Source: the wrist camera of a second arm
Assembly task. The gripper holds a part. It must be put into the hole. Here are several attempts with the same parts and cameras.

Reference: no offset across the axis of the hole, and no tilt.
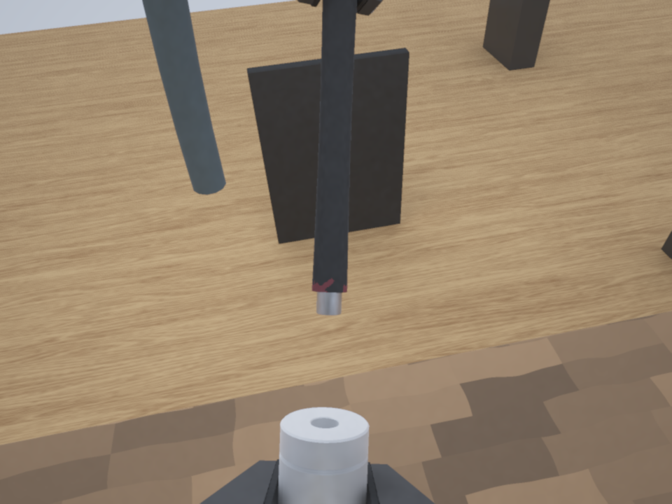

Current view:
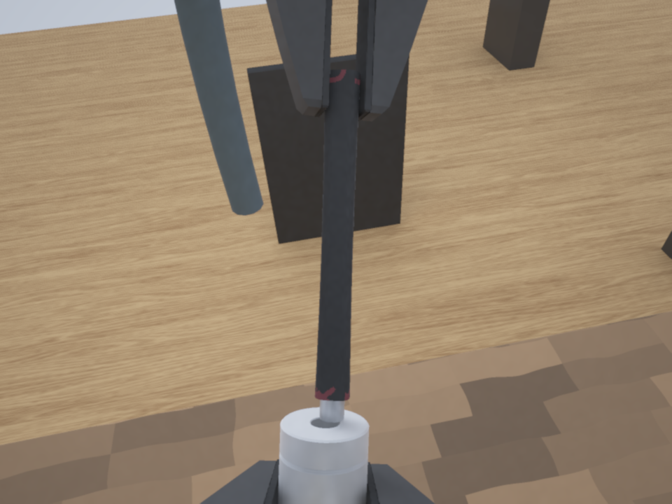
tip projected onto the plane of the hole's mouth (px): (331, 421)
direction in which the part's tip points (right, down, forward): [-0.03, 1.00, 0.02]

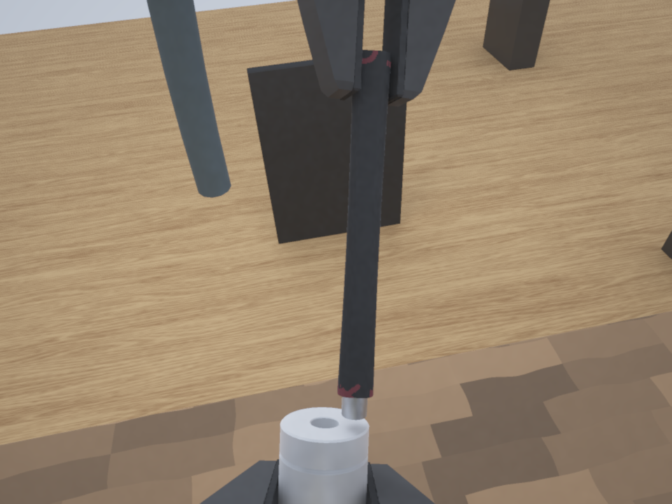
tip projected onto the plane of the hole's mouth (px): (353, 426)
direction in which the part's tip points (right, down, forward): [-0.05, 1.00, 0.06]

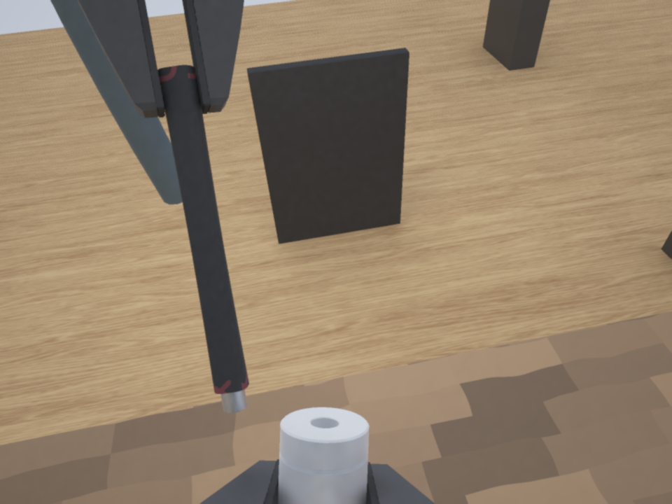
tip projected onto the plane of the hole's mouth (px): (235, 410)
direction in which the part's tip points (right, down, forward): [0.14, 0.98, 0.11]

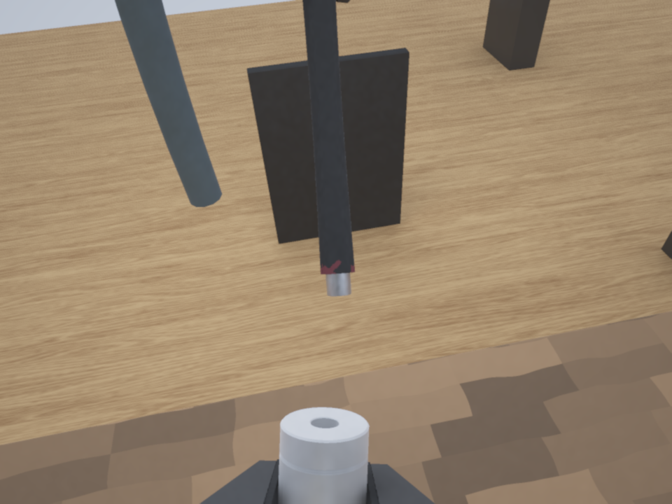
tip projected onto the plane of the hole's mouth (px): (334, 418)
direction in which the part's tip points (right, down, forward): [0.07, 1.00, 0.02]

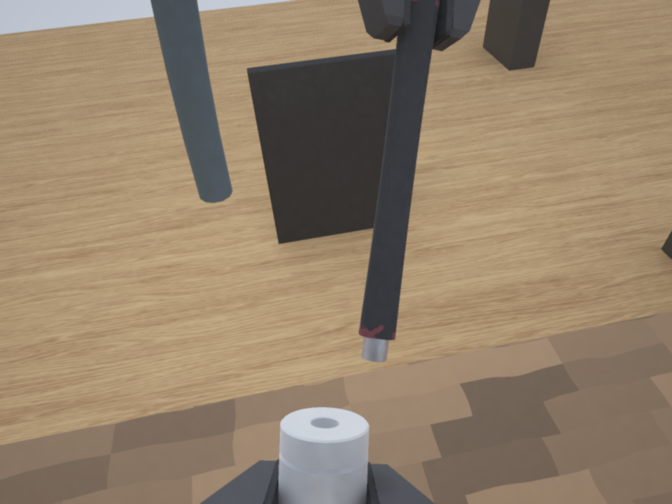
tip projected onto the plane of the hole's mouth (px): (371, 429)
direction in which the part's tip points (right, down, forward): [-0.12, 0.99, 0.04]

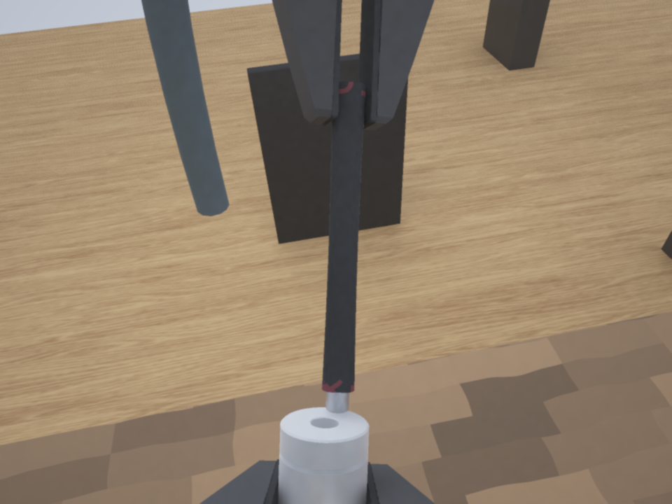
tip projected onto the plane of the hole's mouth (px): (337, 409)
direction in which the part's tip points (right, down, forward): [-0.04, 1.00, 0.03]

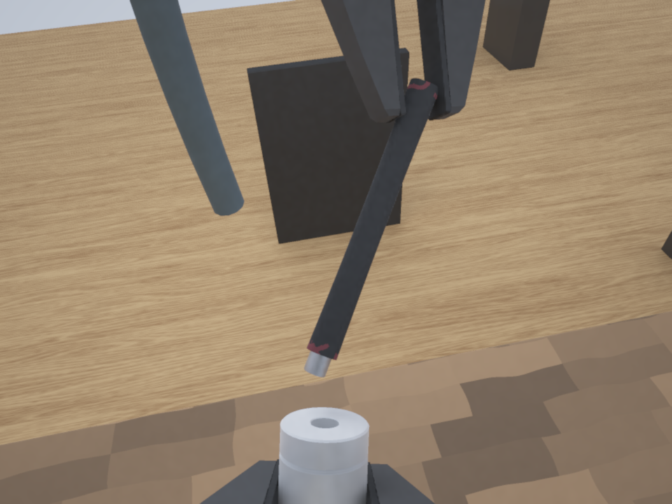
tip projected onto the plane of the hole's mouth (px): (313, 406)
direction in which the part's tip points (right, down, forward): [-0.36, 0.93, -0.07]
